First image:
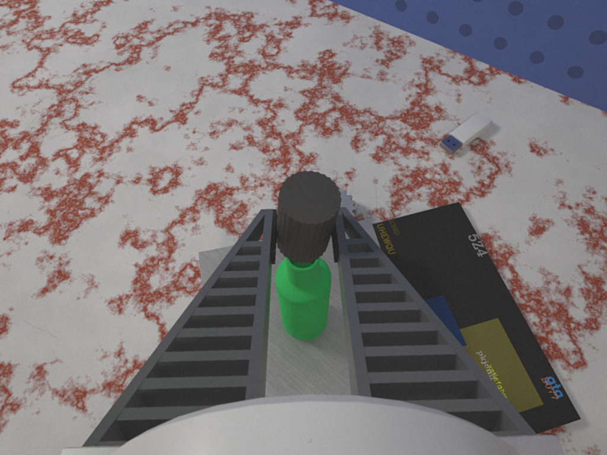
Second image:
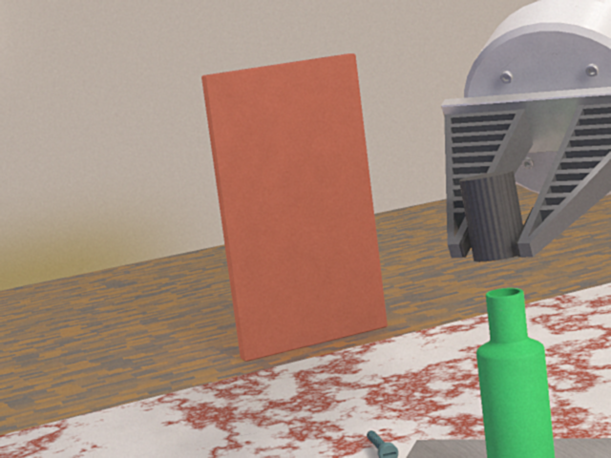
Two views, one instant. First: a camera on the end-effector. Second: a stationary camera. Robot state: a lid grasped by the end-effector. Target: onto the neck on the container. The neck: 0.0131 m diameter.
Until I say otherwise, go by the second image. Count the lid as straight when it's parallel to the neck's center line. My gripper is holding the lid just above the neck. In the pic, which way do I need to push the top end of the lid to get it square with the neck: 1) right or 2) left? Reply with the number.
1
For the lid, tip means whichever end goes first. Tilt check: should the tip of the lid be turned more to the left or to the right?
left
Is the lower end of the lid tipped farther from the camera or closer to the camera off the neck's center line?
closer
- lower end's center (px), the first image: (302, 238)
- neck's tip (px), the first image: (302, 255)
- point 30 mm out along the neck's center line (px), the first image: (301, 212)
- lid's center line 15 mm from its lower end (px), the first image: (306, 218)
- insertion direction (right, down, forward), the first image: [0.01, 0.51, 0.86]
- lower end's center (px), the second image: (500, 256)
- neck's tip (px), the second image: (504, 292)
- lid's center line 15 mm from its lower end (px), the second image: (492, 213)
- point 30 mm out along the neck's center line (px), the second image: (495, 207)
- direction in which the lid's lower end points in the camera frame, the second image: [0.19, 0.98, 0.09]
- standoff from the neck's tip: 13 mm
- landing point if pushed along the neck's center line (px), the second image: (504, 292)
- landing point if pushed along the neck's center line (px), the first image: (302, 255)
